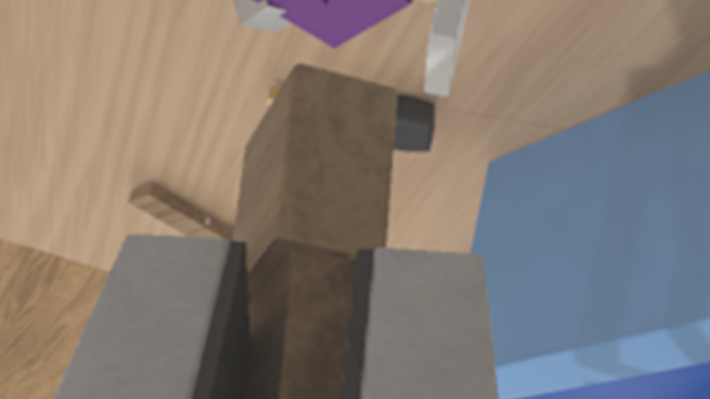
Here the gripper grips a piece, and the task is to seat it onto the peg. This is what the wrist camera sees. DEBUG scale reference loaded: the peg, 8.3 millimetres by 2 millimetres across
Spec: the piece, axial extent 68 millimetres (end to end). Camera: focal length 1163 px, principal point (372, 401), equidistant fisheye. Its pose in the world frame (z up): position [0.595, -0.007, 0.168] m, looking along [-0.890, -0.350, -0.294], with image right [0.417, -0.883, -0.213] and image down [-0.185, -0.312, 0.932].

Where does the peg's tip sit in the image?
(439, 66)

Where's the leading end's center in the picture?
(317, 118)

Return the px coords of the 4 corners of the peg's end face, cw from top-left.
(429, 32), (455, 37), (448, 96), (424, 92)

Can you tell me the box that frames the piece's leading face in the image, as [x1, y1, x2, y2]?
[243, 59, 400, 169]

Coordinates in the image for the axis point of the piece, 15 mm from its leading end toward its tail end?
(300, 280)

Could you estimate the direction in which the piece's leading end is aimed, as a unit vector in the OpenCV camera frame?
[0.07, -0.95, 0.31]

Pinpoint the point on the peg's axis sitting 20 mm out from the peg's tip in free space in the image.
(385, 296)

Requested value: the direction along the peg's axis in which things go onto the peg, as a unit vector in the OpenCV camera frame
[0.21, -0.93, 0.29]

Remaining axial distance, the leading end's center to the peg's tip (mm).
2 mm

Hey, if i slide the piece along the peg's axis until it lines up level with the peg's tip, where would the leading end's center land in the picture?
(323, 98)

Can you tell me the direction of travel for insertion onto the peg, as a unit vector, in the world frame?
[0.00, 0.00, -1.00]

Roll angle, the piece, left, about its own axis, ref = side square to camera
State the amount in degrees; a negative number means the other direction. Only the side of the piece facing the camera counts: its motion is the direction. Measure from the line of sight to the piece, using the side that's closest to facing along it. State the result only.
-16

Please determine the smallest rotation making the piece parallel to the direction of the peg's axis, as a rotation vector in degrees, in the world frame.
[-7, -4, 0]

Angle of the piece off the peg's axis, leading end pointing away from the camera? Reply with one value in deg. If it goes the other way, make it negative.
2

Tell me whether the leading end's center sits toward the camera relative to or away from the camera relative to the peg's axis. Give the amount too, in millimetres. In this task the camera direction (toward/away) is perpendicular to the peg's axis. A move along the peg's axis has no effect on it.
Away, 9 mm

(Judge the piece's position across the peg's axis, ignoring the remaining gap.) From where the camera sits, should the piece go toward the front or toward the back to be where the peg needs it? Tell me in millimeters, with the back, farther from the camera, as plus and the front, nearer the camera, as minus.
-9 mm

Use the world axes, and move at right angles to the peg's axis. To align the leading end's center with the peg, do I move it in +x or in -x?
+x

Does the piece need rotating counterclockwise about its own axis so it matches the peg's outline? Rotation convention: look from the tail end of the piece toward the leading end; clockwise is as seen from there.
Yes

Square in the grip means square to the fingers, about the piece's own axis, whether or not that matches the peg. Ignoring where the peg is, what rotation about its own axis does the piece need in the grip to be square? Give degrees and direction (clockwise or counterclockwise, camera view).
21° counterclockwise

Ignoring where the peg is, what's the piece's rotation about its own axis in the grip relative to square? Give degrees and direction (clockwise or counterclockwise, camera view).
21° clockwise

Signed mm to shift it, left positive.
-8 mm

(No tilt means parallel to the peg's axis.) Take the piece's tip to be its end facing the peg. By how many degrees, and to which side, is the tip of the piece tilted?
8° to the left
